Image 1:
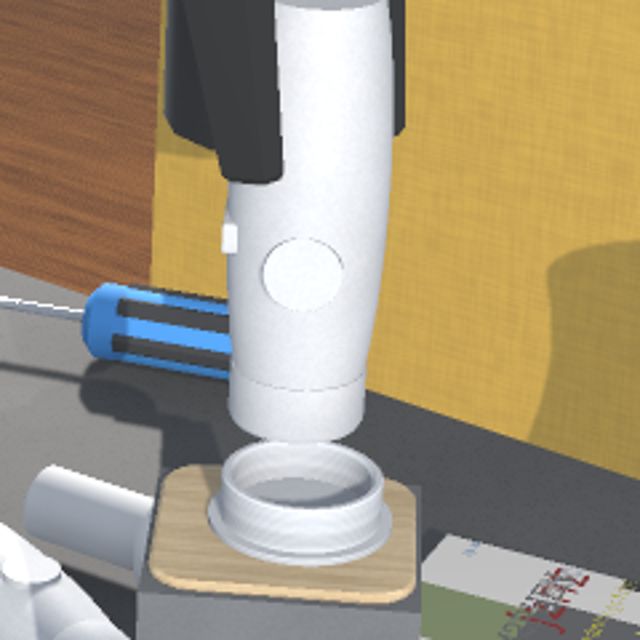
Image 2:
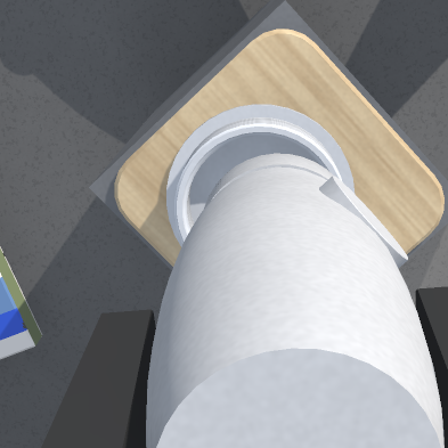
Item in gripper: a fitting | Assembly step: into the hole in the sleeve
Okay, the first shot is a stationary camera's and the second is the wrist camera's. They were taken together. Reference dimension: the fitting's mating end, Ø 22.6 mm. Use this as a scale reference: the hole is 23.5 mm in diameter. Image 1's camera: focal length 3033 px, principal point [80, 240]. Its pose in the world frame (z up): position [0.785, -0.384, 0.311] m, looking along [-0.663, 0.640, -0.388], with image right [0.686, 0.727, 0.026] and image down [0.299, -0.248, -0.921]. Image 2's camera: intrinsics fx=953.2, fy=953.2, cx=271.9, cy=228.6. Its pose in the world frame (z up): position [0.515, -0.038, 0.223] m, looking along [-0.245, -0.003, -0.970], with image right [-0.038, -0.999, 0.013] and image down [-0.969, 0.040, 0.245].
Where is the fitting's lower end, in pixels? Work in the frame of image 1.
[295, 415]
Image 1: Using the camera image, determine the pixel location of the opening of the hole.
[302, 473]
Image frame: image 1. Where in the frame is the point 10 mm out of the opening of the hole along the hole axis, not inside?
[306, 420]
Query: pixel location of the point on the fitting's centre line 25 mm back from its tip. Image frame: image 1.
[303, 278]
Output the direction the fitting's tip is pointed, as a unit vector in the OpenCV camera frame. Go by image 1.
[-0.03, 0.92, 0.39]
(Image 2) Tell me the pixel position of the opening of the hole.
[260, 210]
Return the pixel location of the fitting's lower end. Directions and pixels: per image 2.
[278, 228]
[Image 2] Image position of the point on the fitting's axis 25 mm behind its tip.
[282, 278]
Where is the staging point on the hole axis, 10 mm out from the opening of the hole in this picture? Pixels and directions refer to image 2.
[260, 225]
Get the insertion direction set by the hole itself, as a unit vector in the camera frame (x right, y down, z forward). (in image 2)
[-0.01, -0.24, 0.97]
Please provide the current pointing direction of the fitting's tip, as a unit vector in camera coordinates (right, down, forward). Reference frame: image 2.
[-0.01, -0.24, 0.97]
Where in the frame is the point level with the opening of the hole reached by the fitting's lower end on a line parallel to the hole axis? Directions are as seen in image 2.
[277, 210]
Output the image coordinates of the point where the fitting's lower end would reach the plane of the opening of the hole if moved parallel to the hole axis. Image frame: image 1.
[291, 477]
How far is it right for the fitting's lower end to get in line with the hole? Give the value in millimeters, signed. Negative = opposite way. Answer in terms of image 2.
-2.6
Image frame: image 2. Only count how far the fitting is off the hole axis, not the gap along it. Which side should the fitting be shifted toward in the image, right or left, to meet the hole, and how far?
Left, 2.6 mm
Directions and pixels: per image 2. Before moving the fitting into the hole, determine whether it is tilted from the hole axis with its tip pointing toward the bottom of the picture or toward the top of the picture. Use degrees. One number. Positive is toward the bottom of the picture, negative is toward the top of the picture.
0
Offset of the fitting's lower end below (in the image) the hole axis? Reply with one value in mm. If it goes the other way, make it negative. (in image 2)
0.0
